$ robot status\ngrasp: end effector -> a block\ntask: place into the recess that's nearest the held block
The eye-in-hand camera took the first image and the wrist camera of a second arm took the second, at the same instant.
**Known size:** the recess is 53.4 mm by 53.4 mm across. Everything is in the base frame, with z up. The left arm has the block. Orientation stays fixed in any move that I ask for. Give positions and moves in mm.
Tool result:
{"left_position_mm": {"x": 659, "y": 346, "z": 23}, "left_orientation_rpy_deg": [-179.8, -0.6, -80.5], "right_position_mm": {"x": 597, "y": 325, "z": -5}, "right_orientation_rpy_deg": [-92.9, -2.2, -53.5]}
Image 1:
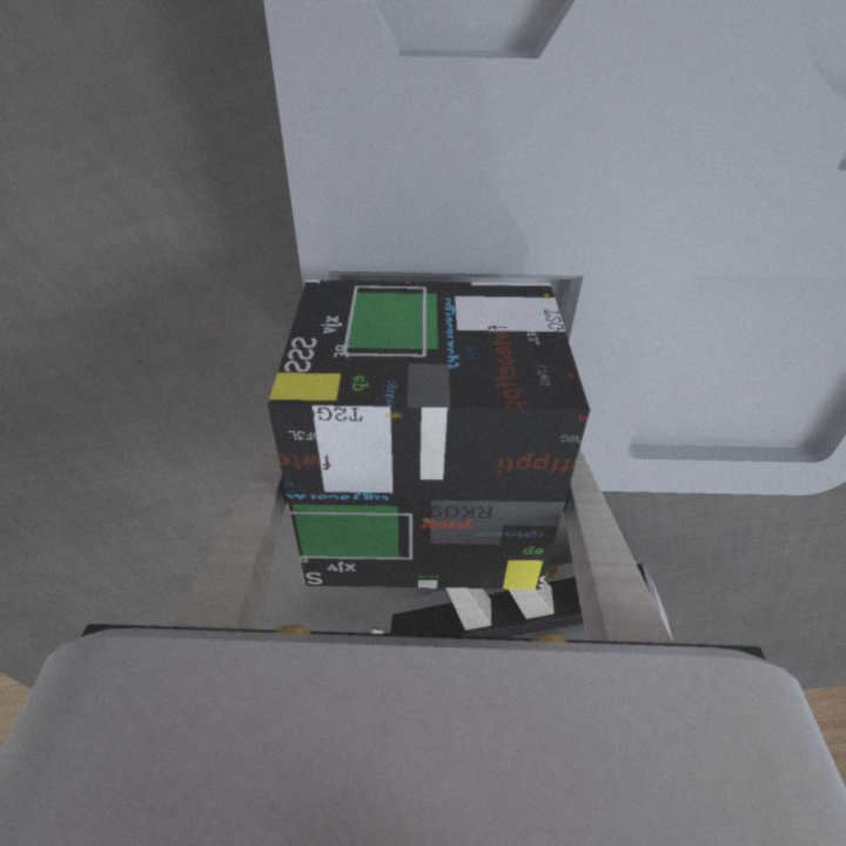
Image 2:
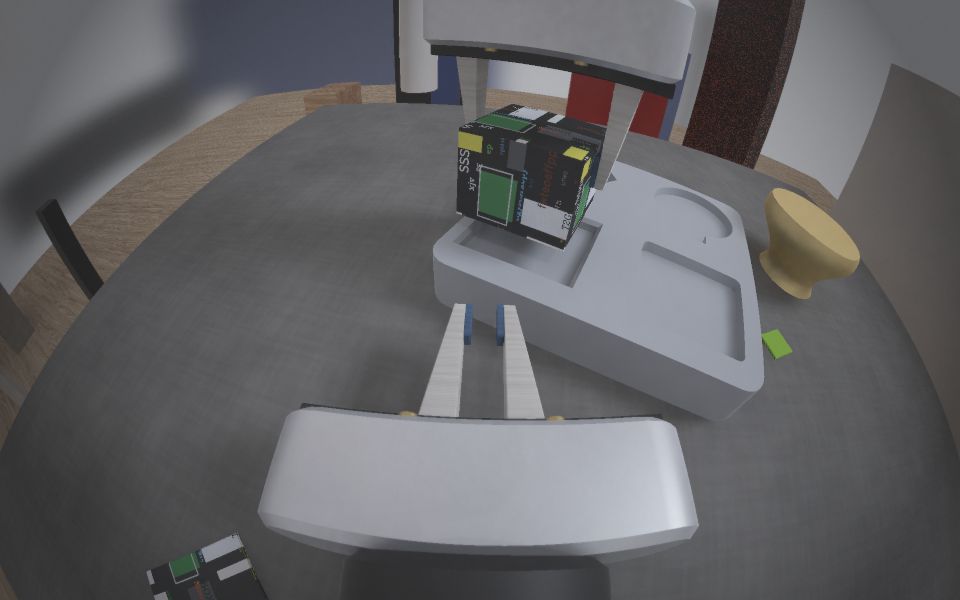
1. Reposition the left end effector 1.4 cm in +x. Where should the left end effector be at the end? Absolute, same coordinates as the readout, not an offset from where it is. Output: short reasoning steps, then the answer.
Now at {"x": 659, "y": 346, "z": 23}
Move by {"x": 14, "y": 0, "z": 0}
x: 659 + 14 = 673
y: 346 + 0 = 346
z: 23 + 0 = 23
So: {"x": 673, "y": 346, "z": 23}
